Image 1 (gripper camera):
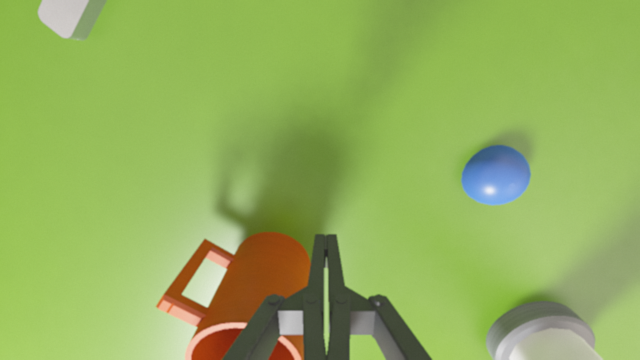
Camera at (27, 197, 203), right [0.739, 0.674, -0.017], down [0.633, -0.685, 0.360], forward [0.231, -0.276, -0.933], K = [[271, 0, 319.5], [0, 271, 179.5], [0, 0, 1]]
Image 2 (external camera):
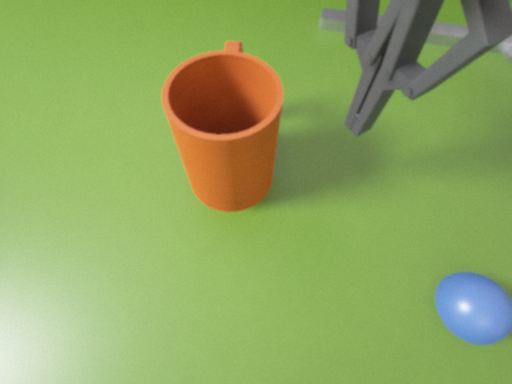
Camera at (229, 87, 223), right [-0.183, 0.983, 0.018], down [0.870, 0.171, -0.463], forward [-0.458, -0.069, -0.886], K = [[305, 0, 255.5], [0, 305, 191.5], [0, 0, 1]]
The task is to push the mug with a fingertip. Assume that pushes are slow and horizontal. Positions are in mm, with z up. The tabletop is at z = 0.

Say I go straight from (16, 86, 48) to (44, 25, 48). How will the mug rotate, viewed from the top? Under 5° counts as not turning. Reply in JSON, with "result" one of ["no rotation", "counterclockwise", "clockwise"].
{"result": "counterclockwise"}
